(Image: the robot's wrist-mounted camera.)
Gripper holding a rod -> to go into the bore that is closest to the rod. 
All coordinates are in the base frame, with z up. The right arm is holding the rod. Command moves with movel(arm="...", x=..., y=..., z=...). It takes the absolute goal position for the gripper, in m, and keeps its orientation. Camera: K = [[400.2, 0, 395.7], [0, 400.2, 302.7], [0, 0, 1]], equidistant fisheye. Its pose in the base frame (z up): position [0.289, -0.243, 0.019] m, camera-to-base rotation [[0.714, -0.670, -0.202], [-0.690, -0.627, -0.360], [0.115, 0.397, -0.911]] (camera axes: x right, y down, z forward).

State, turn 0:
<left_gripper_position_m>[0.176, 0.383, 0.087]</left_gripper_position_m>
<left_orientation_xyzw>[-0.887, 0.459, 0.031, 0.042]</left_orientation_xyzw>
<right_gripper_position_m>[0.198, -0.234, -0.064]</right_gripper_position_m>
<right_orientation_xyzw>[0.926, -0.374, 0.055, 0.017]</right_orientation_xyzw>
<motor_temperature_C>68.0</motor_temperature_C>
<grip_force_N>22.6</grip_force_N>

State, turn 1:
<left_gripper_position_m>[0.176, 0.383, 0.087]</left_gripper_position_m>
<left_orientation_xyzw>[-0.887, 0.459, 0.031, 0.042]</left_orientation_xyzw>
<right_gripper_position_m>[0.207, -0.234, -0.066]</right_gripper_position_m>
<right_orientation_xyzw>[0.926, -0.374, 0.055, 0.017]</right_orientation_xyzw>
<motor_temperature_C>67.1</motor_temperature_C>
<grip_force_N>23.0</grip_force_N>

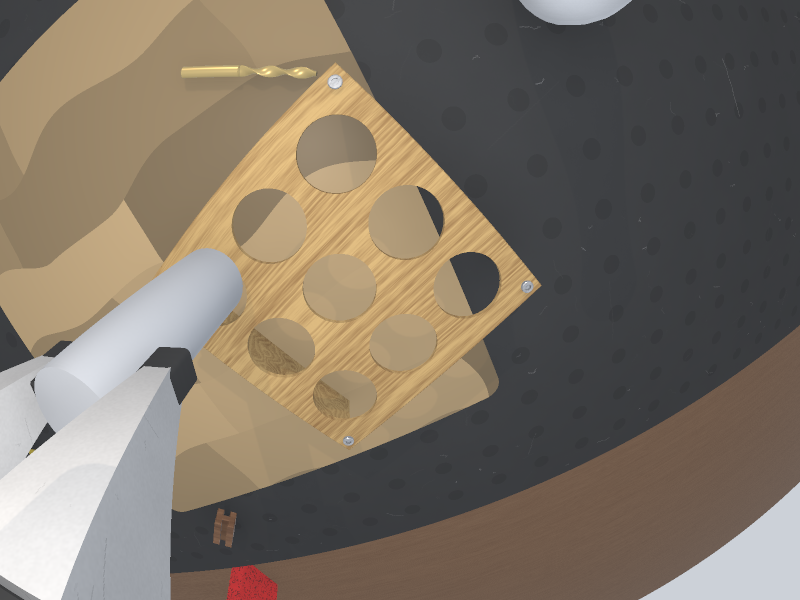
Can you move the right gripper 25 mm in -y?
movel(arm="right", x=0.207, y=-0.259, z=-0.066)
